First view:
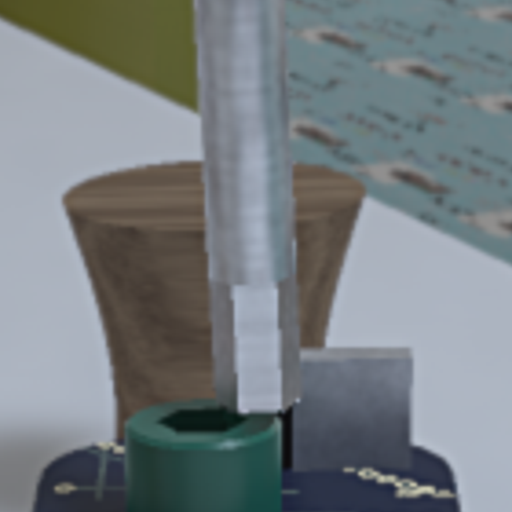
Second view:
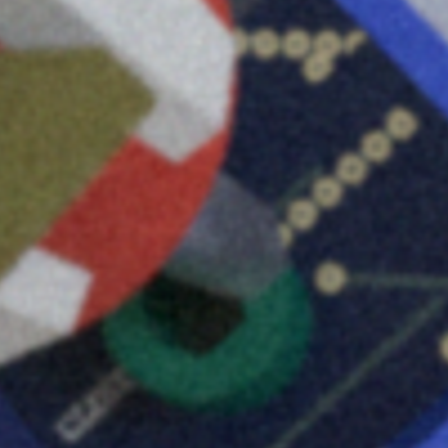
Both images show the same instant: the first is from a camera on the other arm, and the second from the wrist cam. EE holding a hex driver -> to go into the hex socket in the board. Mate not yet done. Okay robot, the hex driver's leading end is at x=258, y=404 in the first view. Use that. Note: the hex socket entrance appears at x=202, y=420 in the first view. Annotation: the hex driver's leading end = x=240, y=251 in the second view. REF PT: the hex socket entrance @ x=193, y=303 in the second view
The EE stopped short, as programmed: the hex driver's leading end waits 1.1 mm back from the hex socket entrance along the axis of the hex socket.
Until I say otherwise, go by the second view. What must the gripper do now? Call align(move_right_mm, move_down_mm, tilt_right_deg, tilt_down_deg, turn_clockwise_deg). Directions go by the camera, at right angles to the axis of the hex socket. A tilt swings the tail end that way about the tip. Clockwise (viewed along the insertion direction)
align(-3.1, 2.8, 1, -2, 3)
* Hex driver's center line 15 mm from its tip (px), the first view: x=249, y=205
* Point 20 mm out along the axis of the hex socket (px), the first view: x=197, y=153
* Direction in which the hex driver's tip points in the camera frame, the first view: [0.11, 0.94, 0.33]
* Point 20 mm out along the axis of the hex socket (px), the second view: x=124, y=252
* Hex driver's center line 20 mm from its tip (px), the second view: x=170, y=209
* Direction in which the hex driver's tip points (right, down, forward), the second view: [0.28, 0.19, 0.94]
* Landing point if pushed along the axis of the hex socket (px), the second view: x=243, y=254
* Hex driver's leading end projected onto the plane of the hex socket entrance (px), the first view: x=259, y=419
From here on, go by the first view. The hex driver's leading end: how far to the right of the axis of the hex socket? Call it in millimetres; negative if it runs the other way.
4
